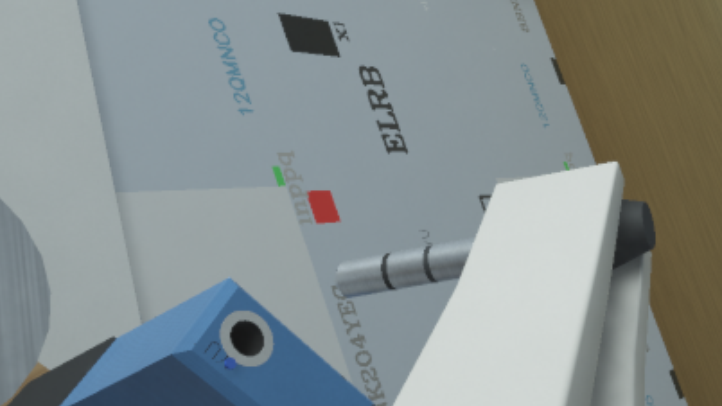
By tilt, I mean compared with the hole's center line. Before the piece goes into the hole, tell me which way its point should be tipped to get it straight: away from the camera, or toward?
Away
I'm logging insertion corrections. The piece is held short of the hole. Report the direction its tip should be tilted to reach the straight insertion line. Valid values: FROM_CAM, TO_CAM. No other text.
FROM_CAM
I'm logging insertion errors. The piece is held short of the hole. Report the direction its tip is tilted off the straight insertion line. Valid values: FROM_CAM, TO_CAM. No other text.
TO_CAM
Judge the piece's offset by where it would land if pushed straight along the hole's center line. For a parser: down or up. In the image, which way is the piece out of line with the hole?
up
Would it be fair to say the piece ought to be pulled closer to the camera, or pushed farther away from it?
pulled
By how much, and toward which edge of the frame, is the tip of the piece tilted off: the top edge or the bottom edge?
15° toward the top edge
